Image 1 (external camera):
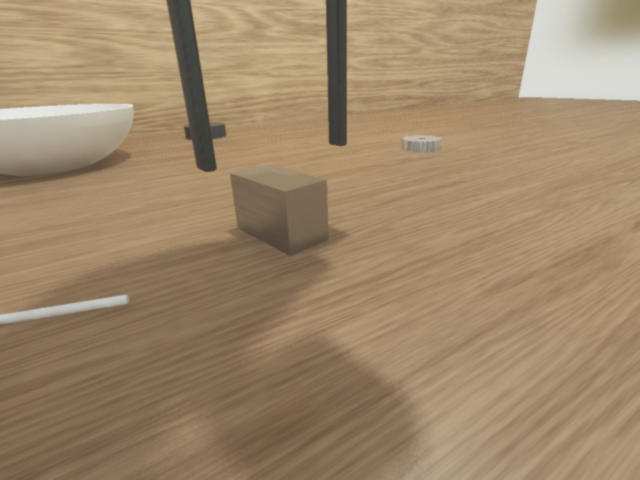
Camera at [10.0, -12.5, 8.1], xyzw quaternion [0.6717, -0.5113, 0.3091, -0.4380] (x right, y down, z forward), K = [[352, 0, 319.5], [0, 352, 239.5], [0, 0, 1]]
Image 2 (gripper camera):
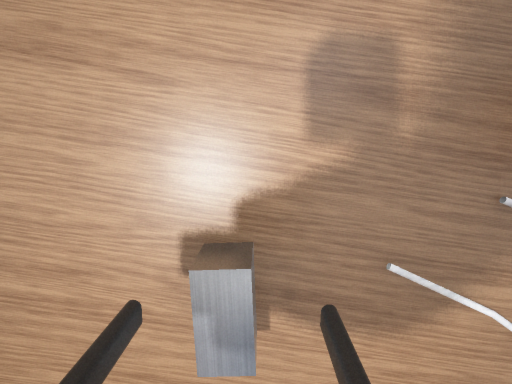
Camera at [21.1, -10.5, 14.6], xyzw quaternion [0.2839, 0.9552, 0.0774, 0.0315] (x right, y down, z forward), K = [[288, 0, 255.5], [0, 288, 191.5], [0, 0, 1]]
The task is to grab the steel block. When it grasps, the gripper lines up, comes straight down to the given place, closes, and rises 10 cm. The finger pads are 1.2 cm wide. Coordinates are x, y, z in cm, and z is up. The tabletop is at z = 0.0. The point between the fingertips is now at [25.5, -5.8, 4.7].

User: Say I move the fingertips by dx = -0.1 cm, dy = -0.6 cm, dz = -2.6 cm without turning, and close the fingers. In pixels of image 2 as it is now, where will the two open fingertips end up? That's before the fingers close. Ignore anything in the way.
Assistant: [159, 270] and [304, 273]

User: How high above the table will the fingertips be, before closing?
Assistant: 2.1 cm

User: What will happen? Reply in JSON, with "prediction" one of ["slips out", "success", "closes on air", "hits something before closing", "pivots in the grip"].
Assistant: {"prediction": "success"}

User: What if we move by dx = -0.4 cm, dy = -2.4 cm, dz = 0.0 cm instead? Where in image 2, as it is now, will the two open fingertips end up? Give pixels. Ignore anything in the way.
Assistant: [112, 255] and [295, 259]

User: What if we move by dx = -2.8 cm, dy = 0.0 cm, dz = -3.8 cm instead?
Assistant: [217, 241] and [352, 243]

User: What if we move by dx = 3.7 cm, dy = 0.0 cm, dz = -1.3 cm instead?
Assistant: [87, 337] and [240, 341]

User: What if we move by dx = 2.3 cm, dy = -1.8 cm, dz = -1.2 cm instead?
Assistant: [86, 290] and [245, 293]

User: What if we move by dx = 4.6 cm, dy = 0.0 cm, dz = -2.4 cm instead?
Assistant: [85, 331] and [225, 335]
